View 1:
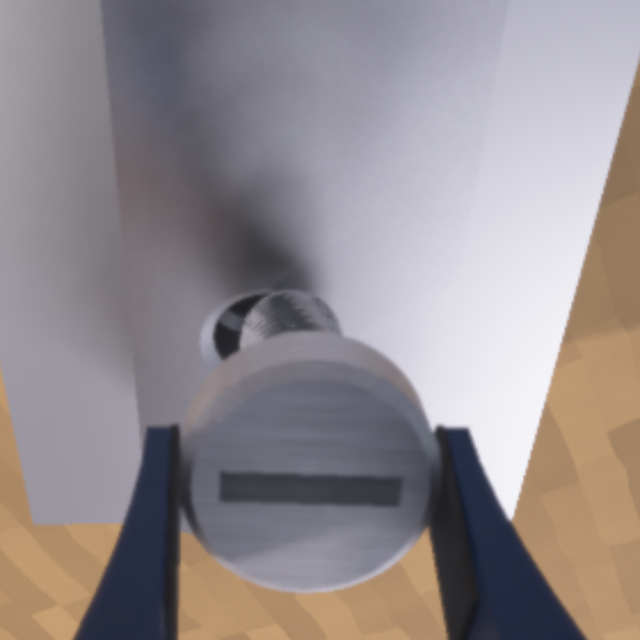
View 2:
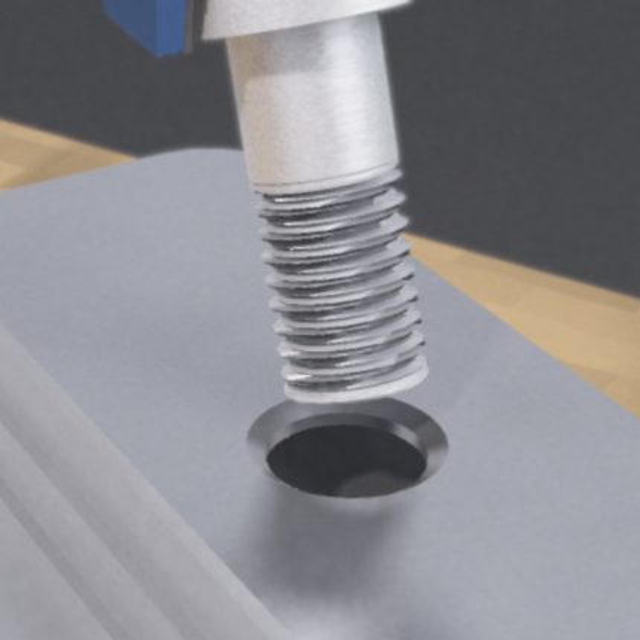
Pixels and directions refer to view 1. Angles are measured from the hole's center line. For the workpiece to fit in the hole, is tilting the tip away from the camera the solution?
No
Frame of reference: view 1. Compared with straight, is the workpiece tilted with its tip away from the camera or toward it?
It's tilted with its tip away from the camera.
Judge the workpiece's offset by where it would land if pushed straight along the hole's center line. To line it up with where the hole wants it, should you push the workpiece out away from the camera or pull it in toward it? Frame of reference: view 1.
Push out
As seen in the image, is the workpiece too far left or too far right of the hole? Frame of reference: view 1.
Too far right
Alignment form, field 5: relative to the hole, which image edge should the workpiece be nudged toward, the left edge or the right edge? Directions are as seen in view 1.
Left edge
